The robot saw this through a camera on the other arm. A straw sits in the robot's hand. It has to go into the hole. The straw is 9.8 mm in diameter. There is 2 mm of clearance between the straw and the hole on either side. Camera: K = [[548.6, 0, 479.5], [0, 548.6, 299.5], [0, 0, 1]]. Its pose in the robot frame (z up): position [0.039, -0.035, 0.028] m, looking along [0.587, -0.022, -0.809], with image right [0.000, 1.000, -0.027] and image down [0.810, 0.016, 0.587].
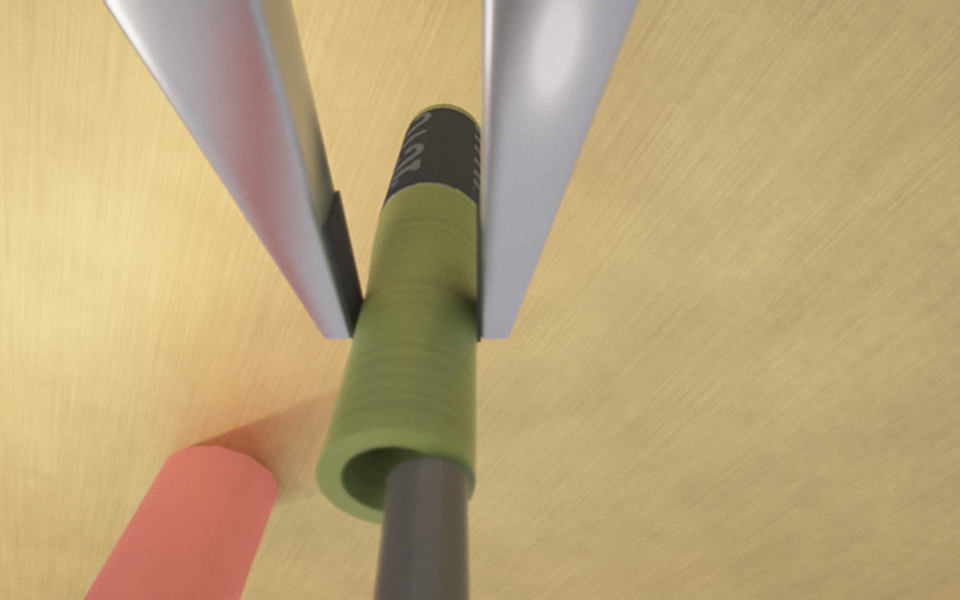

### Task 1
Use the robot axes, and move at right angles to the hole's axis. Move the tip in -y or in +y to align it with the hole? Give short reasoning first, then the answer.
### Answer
Move right ≈ -3.8 mm, along [0.14, 0.99, -0.03]
Move away from the camera ≈ 2.1 mm, along [0.99, -0.14, 0.00]
y: -3.8 × 0.99 + 2.1 × -0.14 = -4.1 mm
Answer: -y
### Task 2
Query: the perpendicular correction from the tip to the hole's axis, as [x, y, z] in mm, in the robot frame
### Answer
[1.6, -4.1, 0.1]
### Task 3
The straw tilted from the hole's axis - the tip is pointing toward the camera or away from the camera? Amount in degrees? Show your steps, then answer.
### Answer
Tip at (427, 483)
10 mm back along its center line: (423, 563)
If it were straight, that would be at (420, 563)
The difference has a component of 0.0 px away from the camera
At about 4.89 px/mm, that's 0.0 / 4.89 = 0.0 mm
Its rear end leans asin(0.0 / 10) = 0° that way
Answer: 0 degrees
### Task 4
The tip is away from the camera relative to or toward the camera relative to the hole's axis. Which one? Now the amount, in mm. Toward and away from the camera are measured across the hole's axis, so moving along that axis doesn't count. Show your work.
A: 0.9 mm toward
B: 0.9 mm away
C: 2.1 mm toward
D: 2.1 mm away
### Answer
Tip at (427, 483), hole at (396, 481)
Gap along the axis ≈ 1.3 mm
Pushed straight in, it lands at (428, 474)
Its miss has a component of 10.5 px toward the camera
Scale that way ≈ 4.92 px/mm
Offset = 10.5 / 4.92 = 2.1 mm
Answer: C
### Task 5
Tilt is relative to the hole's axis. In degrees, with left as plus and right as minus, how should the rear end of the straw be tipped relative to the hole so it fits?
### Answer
+2°
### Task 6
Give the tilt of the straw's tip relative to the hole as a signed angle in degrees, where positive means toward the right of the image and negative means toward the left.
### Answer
-2°
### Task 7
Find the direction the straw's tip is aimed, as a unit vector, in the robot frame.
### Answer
[-0.01, -0.06, -1.00]
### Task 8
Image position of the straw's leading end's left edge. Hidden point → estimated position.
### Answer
(386, 480)
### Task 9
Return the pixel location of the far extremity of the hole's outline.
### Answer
(393, 513)
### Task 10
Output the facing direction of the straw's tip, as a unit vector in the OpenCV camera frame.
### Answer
[-0.04, -0.60, 0.80]
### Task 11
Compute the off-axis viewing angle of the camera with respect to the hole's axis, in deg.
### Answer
55 degrees
